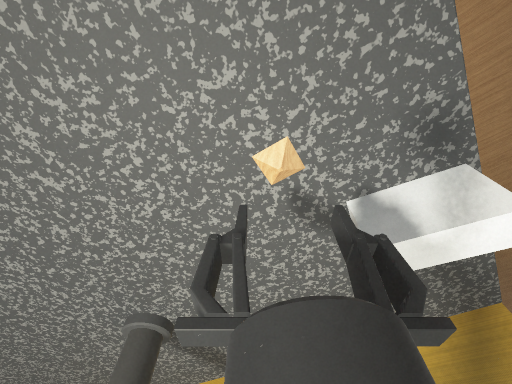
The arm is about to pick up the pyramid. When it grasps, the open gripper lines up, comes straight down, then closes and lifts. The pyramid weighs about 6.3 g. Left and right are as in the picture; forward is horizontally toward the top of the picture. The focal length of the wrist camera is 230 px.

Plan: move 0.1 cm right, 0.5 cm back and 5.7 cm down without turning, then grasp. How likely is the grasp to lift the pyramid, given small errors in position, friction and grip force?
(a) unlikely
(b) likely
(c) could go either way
a
